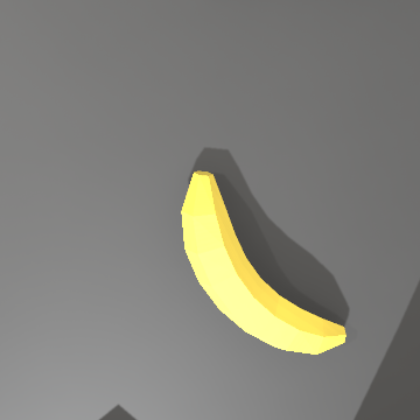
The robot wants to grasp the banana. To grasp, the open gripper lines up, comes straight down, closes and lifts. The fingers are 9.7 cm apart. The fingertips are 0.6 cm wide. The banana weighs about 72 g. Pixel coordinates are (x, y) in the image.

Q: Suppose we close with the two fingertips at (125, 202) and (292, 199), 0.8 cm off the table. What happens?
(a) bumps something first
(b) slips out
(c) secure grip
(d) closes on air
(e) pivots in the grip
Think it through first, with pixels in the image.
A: Way in: clear.
The fingers overlap it by 1.4 cm from their tips.
Width at the pads: 2.3 cm
Once gripped, the pads press on it about 20° from head-on.
Weight: about 72 g
Center of mass: (248, 286), 5.7 cm horizontally from the middle of where it's gripped
The pads can hold that.
Answer: c
